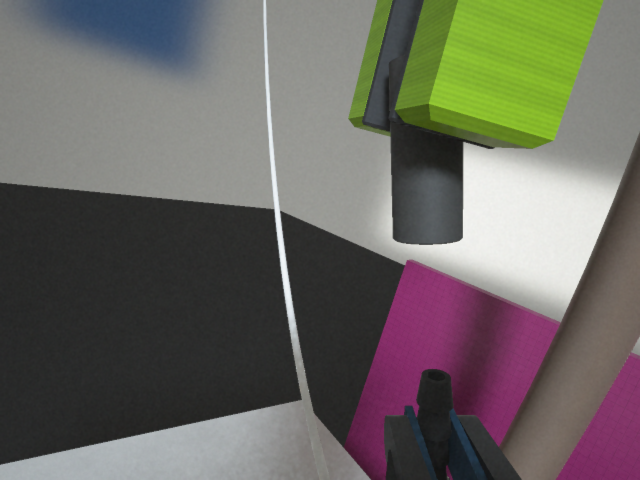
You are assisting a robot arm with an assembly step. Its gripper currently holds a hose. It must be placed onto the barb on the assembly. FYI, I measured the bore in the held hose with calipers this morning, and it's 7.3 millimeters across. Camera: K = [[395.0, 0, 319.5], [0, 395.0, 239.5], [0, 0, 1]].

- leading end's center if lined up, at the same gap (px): (444, 244)
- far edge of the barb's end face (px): (436, 369)
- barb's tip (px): (436, 375)
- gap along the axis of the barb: 25.6 mm
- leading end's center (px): (427, 239)
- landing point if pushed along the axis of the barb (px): (420, 363)
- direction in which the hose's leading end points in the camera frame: [0.05, 0.99, 0.16]
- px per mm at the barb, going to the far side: 2.6
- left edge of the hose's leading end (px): (393, 239)
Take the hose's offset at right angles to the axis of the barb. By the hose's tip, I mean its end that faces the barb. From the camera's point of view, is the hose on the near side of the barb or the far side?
The far side.
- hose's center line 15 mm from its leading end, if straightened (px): (431, 158)
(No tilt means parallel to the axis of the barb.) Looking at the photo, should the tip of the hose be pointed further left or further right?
It should be pointed further left.
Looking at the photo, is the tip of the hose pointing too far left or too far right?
It's pointing too far right.
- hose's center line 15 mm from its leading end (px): (426, 158)
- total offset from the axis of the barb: 5.1 mm
